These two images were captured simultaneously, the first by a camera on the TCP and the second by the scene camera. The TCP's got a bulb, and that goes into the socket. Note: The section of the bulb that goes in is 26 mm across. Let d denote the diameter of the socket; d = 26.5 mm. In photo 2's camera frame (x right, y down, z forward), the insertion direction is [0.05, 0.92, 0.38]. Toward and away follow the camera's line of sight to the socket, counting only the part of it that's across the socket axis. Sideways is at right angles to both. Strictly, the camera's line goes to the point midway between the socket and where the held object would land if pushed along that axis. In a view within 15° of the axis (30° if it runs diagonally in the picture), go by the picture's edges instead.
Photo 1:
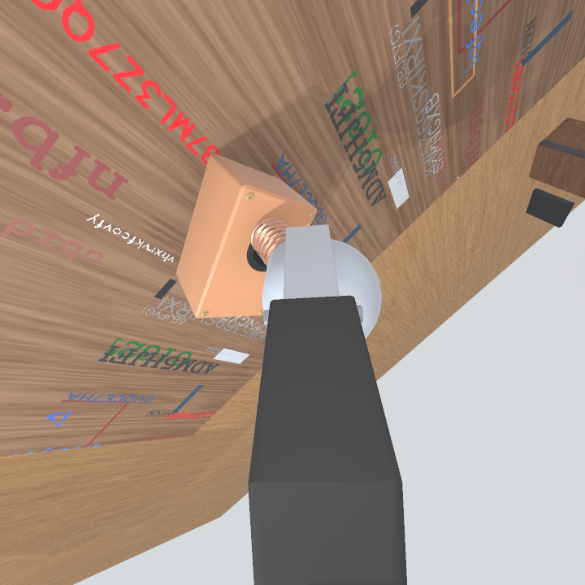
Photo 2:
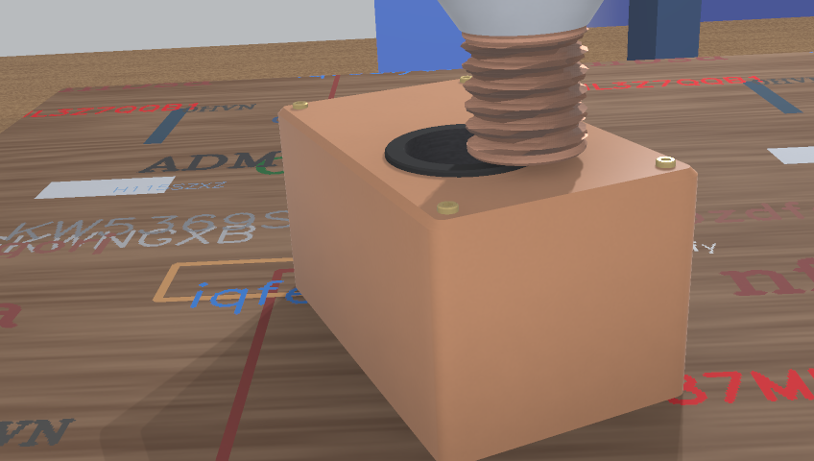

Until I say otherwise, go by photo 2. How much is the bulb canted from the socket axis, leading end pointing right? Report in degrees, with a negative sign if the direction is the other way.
1

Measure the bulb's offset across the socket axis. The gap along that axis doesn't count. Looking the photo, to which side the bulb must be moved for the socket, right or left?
Left

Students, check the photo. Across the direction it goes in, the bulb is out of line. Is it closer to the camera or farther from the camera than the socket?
Closer

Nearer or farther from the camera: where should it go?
farther

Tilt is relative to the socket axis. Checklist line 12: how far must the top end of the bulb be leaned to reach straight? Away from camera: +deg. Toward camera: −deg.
-2°

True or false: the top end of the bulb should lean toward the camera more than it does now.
True
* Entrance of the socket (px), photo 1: (271, 251)
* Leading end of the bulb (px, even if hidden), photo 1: (268, 234)
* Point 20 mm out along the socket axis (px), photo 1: (285, 268)
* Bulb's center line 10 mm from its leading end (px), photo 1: (275, 243)
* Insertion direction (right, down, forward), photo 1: [-0.51, -0.64, 0.58]
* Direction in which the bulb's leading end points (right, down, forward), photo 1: [-0.50, -0.67, 0.56]
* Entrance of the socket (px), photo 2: (464, 145)
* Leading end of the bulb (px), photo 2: (526, 149)
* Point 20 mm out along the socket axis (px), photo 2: (461, 54)
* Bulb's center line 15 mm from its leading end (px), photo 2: (524, 79)
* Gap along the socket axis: 0.06 cm
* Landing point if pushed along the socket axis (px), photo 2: (526, 152)
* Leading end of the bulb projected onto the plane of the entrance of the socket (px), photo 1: (267, 233)

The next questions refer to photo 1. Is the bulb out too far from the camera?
No

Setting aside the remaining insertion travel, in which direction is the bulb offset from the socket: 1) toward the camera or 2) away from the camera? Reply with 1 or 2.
1
